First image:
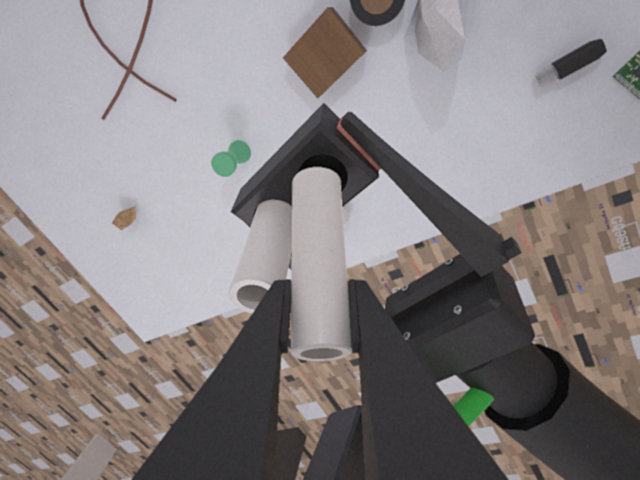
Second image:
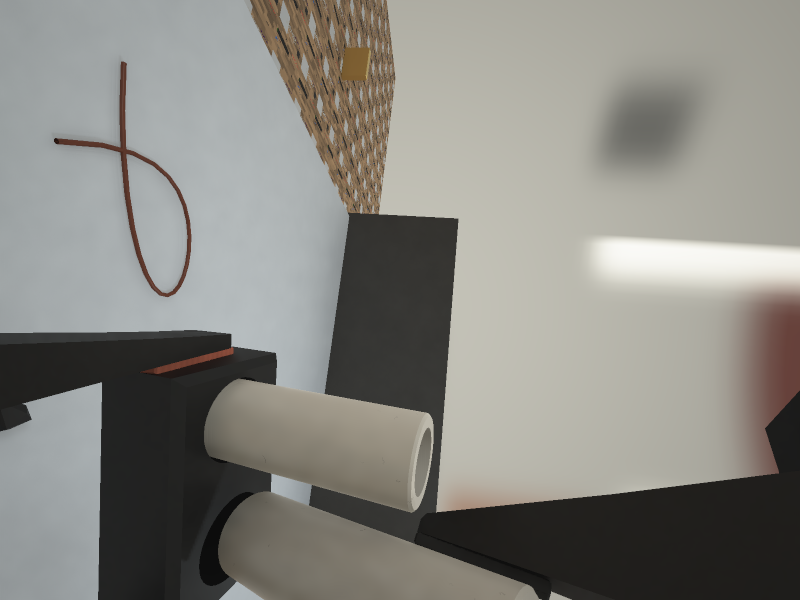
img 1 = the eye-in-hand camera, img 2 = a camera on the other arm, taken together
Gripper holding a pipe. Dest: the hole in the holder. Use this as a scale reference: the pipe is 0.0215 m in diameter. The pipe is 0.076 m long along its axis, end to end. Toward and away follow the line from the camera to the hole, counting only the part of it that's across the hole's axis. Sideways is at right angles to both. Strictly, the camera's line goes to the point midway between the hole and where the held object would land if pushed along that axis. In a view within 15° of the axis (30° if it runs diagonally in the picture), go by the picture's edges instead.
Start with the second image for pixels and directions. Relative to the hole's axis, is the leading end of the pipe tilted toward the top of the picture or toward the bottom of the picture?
up

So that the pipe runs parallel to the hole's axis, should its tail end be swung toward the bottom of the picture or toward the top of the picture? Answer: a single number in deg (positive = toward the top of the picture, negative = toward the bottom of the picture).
4

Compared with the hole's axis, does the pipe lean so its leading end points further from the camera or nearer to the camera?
further

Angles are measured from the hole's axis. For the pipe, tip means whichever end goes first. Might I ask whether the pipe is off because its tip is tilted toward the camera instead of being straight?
No

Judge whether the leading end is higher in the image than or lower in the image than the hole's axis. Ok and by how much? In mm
higher, 2.4 mm

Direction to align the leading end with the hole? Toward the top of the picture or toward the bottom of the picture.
down

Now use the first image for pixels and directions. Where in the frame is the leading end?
(316, 183)

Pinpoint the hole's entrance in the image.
(322, 177)

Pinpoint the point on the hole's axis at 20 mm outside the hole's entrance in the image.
(319, 201)

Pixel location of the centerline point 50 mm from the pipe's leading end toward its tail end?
(319, 286)

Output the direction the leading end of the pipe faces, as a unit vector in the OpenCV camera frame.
[-0.03, -0.86, 0.51]

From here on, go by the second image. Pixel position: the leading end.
(255, 533)

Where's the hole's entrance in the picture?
(233, 536)

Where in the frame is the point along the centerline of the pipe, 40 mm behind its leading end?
(359, 585)

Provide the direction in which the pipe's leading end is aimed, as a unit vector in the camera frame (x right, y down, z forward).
[-0.79, 0.10, 0.60]

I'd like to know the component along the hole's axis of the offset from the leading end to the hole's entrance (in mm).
6.1 mm

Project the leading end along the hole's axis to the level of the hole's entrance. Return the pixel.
(238, 527)

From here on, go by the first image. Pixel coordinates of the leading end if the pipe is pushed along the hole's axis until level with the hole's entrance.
(317, 176)
